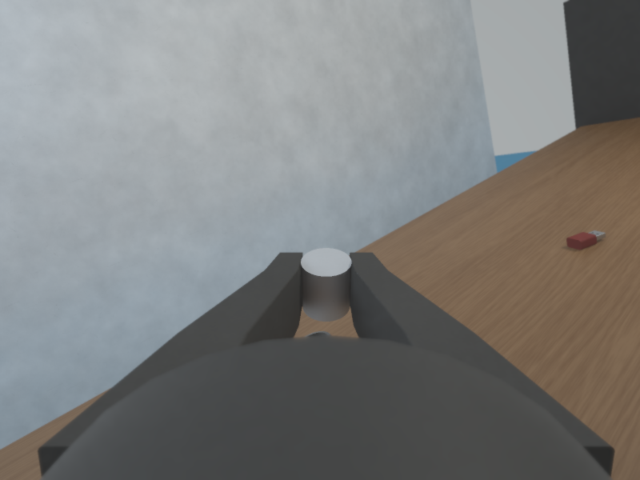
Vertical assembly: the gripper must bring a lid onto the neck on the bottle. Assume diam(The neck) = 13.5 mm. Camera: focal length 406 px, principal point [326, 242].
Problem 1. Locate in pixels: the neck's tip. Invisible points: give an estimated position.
[314, 339]
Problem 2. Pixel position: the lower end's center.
[326, 305]
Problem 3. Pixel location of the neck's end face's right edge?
[330, 334]
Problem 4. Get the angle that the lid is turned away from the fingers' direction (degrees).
69
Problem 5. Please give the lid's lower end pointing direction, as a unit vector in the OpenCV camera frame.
[0.00, 0.85, 0.52]
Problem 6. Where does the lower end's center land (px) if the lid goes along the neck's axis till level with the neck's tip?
[333, 330]
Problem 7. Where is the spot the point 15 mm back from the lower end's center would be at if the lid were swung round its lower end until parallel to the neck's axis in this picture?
[316, 272]
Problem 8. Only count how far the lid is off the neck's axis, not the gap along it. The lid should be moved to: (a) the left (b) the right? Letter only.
a
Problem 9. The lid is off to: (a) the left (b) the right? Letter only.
b
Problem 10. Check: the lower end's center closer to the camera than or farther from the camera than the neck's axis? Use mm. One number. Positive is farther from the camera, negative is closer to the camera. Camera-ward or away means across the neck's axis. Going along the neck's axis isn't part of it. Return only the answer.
3.1
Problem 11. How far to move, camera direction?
3.1 mm toward the camera.
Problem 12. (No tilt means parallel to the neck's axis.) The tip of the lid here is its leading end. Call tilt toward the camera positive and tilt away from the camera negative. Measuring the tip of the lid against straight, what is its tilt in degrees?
-18°
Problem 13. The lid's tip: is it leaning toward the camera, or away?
away
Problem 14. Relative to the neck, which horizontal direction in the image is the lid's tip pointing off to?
Left
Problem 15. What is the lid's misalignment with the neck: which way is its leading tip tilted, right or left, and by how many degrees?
Left, 12 degrees
